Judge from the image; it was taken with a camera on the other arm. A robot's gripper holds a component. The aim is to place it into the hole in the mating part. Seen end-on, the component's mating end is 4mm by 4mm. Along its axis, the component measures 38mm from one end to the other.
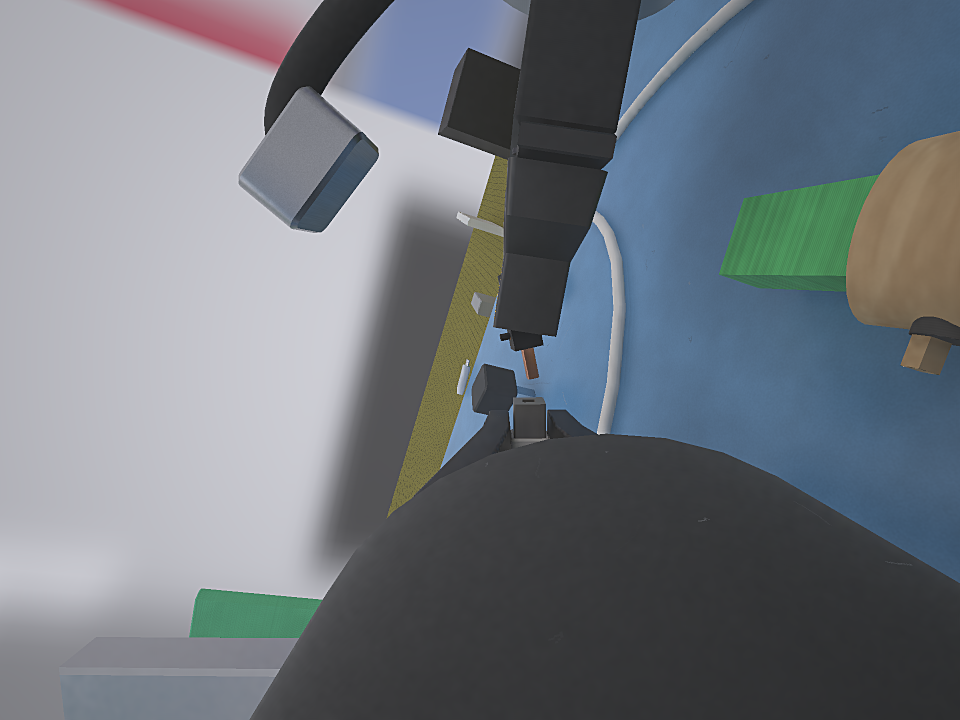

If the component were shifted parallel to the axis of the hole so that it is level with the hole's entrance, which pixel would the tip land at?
[533, 401]
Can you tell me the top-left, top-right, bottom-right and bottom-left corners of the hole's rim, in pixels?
[522, 399], [534, 399], [535, 402], [522, 402]
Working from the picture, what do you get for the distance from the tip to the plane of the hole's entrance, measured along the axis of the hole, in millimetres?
8 mm
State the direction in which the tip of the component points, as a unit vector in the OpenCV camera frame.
[0.21, 0.97, 0.13]
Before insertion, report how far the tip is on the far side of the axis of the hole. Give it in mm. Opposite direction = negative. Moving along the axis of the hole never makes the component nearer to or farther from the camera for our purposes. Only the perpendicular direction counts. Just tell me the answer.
-1
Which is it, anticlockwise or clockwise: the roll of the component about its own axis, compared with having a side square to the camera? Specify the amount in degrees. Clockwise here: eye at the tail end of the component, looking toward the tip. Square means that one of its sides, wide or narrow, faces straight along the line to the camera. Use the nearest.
Hard to tell from this view: probably between 16.0° clockwise and 25.0° anticlockwise. A closer look or another angle would help.
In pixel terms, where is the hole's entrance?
[528, 400]
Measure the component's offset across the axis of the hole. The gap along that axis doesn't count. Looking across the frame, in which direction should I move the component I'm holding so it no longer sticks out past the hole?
To the left.
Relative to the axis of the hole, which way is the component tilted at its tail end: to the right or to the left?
left
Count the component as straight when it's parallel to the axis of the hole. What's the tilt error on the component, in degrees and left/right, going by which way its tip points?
10.6° right
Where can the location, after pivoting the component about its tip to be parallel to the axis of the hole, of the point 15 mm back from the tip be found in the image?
[532, 335]
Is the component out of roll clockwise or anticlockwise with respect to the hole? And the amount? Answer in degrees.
Can't tell exactly from this view: somewhere between 0.0° and 41.0° anticlockwise. A closer look or another angle would help.
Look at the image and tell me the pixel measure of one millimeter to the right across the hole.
2.8
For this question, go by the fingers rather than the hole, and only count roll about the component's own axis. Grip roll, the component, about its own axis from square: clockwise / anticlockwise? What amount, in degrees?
Unclear from this view: somewhere between 0.0° and 41.0° anticlockwise. I'd look again from closer, or from another side.
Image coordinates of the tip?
[532, 377]
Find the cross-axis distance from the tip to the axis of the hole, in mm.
2 mm
